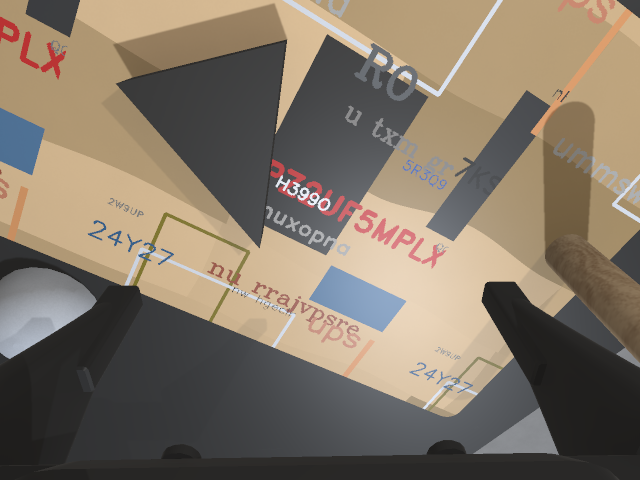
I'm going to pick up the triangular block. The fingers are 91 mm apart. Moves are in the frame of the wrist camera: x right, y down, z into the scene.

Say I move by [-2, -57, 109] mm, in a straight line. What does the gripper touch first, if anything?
The triangular block

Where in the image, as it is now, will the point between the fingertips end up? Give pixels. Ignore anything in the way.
[312, 157]

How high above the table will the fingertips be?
-8 mm

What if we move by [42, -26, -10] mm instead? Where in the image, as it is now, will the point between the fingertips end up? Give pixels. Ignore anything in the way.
[484, 194]

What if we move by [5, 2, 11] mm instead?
[331, 297]

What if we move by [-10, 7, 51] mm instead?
[289, 296]

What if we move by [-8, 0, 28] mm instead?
[290, 283]
